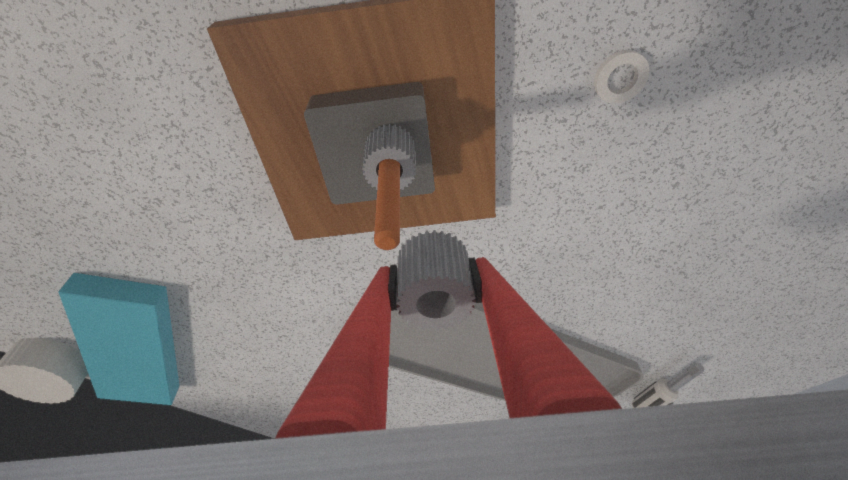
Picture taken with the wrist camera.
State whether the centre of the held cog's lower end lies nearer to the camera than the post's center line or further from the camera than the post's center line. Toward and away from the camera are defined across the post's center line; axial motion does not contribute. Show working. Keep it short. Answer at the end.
Leading end at (432, 258), post at (386, 243)
Gap along the axis ≈ 10.2 mm
Pushed straight on, it lands at (431, 238)
Its miss has a component of 4.2 px nearer to the camera
Scale that way ≈ 2.13 px/mm
Offset = 4.2 / 2.13 = 2.0 mm
So: Nearer

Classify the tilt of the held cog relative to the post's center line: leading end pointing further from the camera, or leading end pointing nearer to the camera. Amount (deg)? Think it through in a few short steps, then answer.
Leading end at (432, 258)
20 mm back along its center line: (435, 302)
If it were straight, that would be at (436, 304)
The difference has a component of 1.9 px nearer to the camera
At about 2.21 px/mm, that's 1.9 / 2.21 = 0.9 mm
Its back end leans asin(0.9 / 20) = 3° that way, so its leading end points further from the camera
So: Further, 3 degrees
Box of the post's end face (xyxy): [378, 237, 395, 250]
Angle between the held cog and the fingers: 14 degrees
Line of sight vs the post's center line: 41 degrees
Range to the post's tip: 15.3 cm
